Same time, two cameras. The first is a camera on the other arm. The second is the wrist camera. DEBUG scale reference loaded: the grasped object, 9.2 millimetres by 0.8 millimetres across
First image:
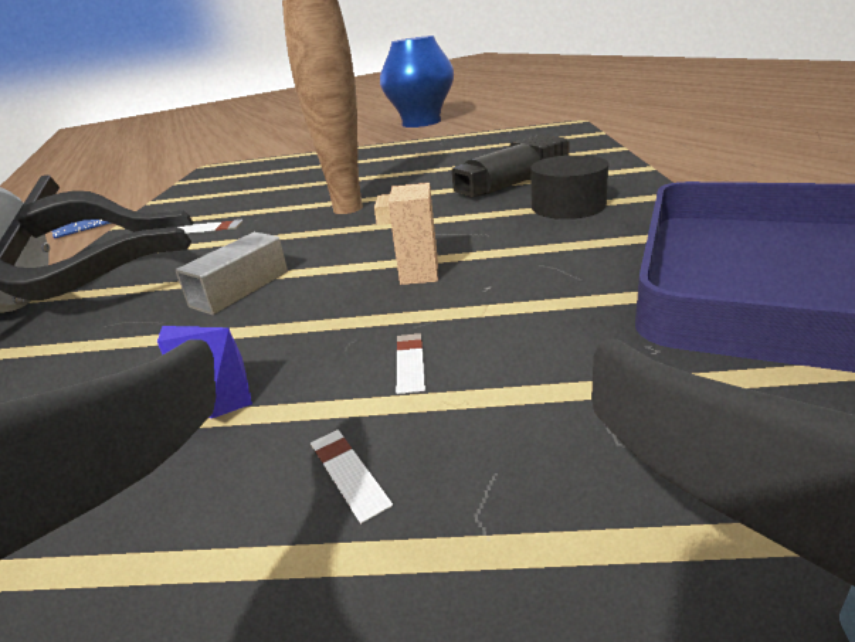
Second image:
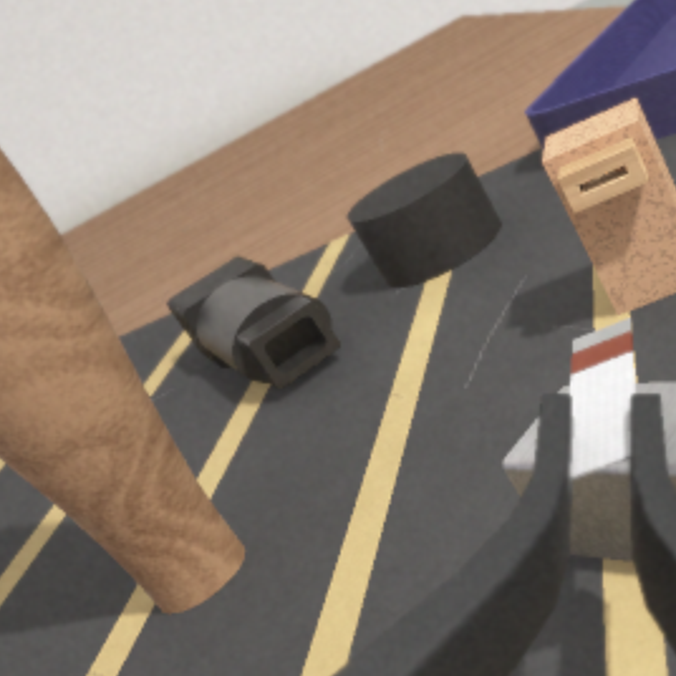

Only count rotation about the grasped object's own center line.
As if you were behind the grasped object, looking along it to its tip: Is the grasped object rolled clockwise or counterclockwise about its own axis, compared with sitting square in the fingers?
counterclockwise

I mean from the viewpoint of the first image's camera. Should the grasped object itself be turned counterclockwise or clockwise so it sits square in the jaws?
counterclockwise

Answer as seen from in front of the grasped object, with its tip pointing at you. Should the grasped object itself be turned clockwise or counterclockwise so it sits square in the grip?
counterclockwise

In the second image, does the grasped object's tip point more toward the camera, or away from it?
away
